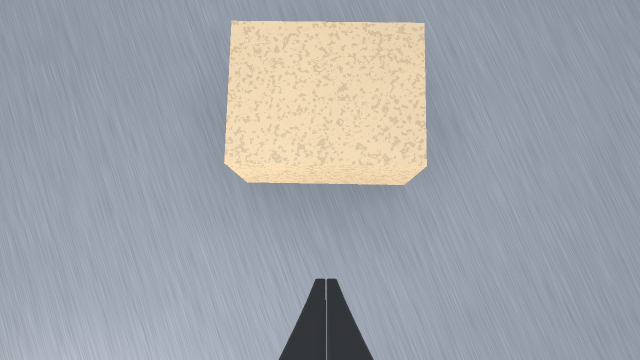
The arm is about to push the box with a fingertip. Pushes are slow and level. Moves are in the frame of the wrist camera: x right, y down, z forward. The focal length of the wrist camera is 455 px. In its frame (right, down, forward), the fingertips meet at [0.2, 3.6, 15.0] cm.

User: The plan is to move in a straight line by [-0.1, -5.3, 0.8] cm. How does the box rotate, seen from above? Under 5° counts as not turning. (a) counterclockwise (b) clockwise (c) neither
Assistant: c

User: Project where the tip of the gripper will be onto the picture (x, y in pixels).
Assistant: [322, 131]

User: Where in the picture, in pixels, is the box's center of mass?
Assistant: [326, 111]
